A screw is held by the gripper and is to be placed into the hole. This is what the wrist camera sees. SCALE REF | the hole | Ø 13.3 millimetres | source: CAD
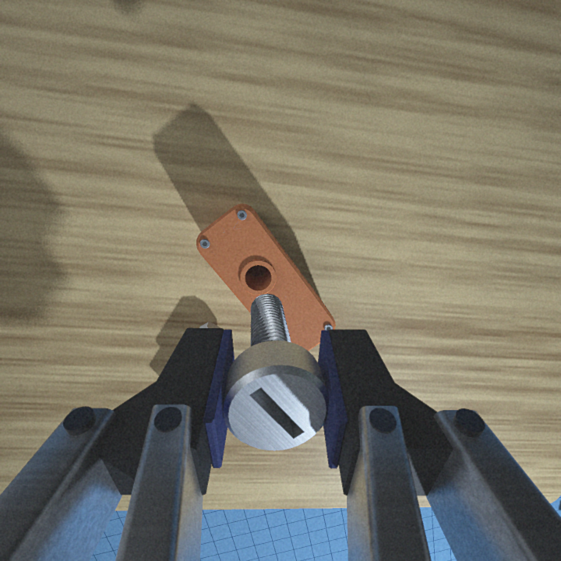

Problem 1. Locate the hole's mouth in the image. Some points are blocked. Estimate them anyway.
(258, 278)
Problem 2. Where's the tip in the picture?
(266, 307)
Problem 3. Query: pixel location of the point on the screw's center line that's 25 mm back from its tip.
(270, 345)
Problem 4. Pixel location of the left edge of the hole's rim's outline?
(245, 279)
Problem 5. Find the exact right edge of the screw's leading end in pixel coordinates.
(282, 306)
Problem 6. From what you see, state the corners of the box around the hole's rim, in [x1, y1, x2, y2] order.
[244, 265, 271, 290]
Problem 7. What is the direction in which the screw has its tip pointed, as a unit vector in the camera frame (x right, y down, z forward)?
[-0.09, -0.35, 0.93]
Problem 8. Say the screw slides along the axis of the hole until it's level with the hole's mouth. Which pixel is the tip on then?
(262, 278)
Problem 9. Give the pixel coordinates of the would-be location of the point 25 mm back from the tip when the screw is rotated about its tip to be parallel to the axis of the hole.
(271, 338)
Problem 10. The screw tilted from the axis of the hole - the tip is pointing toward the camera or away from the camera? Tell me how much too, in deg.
Toward, 4.9°
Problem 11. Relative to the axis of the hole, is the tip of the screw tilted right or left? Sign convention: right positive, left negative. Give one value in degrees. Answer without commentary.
+0.7
